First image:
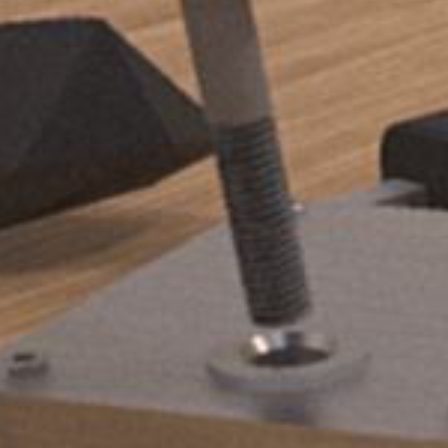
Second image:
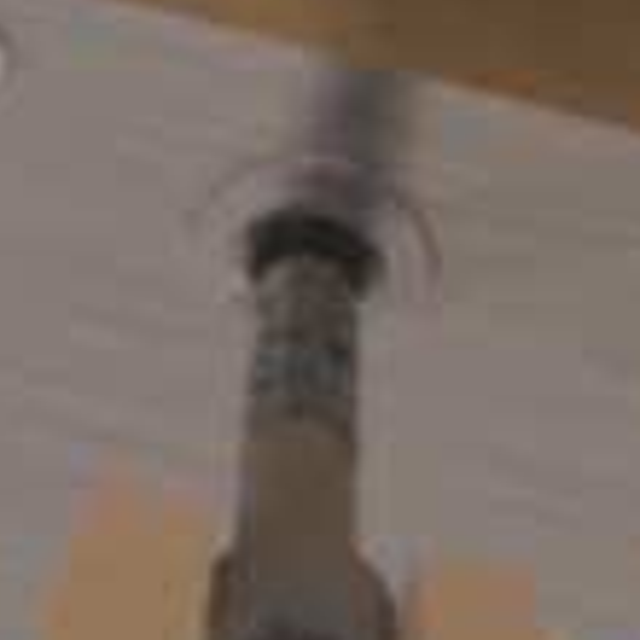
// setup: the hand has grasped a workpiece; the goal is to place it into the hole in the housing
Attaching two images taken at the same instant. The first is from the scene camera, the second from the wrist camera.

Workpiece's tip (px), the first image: (282, 315)
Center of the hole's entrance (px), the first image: (288, 349)
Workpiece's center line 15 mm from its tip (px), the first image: (250, 164)
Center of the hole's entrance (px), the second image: (306, 277)
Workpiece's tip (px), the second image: (303, 303)
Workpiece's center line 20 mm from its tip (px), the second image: (297, 476)
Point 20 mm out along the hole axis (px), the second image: (261, 475)
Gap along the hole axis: 3.5 mm
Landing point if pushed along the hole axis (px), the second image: (310, 272)
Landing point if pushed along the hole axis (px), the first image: (284, 350)
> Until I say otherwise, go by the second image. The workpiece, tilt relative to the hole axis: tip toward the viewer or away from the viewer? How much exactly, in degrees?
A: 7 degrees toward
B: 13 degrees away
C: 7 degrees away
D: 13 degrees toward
C
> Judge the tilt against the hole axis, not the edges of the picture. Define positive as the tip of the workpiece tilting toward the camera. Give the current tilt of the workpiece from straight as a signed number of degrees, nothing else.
-7
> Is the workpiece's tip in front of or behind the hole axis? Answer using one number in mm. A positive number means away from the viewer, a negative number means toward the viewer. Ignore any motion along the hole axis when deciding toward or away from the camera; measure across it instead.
-0.4
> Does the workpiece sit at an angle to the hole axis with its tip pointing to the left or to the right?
Left
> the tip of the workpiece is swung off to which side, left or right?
left
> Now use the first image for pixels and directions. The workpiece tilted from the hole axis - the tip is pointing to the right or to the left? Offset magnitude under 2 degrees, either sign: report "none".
Right
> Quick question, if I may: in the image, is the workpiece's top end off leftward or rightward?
It is off 7° leftward.
